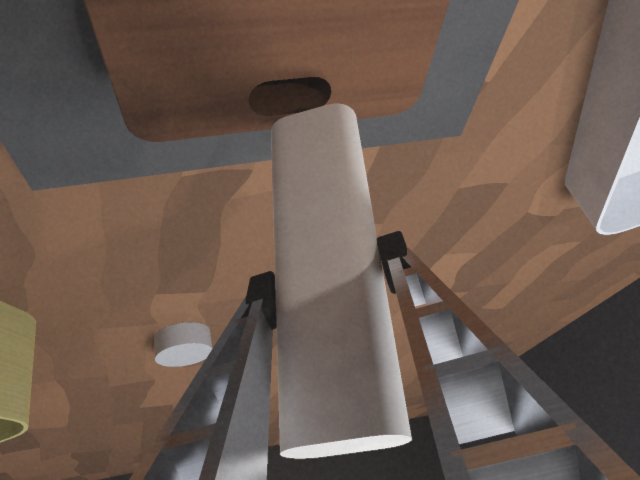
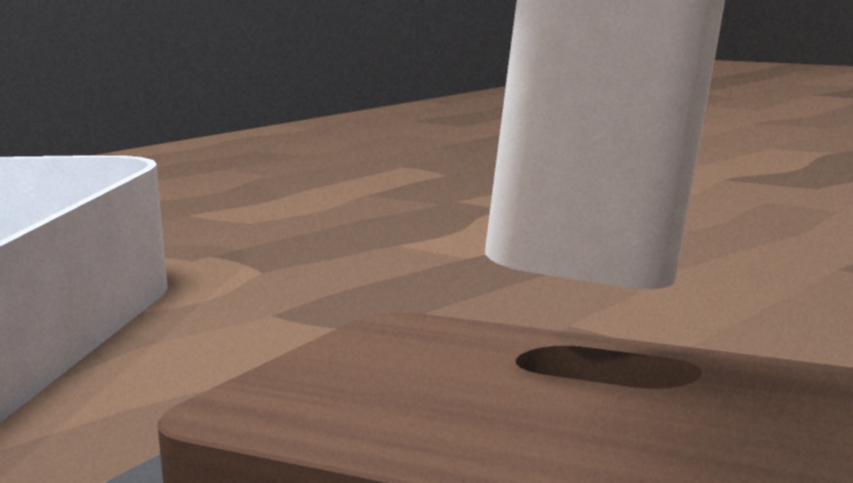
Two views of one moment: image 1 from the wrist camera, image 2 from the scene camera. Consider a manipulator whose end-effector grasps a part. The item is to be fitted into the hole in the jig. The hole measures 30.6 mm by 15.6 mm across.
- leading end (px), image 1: [313, 126]
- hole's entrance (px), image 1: [290, 97]
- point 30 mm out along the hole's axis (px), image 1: [310, 156]
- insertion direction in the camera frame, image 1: [-0.25, -0.81, 0.53]
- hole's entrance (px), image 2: [606, 366]
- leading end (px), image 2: [579, 264]
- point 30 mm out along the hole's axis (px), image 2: [604, 180]
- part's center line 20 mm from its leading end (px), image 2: [598, 141]
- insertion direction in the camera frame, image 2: [0.04, 0.97, 0.23]
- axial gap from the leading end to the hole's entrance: 16.1 mm
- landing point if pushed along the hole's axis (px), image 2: [581, 361]
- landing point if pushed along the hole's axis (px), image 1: [302, 96]
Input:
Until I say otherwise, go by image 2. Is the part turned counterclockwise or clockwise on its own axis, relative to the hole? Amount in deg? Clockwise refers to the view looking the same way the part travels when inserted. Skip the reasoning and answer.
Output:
21° counterclockwise
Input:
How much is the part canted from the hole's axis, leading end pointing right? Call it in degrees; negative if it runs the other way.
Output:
-9
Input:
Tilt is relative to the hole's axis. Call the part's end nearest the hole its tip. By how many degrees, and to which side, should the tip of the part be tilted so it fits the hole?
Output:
9° to the right
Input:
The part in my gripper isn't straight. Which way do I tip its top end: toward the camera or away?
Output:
Away from the camera.
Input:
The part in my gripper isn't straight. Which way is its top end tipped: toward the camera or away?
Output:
Toward the camera.
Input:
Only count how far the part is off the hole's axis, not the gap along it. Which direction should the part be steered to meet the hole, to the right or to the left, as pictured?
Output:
It should be steered to the right.
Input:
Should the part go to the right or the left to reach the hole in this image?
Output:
The right
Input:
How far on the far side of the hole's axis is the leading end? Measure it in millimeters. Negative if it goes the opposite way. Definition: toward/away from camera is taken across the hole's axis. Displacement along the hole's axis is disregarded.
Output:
2.2
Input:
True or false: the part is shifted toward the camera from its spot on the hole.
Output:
False
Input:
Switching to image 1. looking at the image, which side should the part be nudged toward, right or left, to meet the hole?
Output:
left
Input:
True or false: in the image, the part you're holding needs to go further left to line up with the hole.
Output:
True
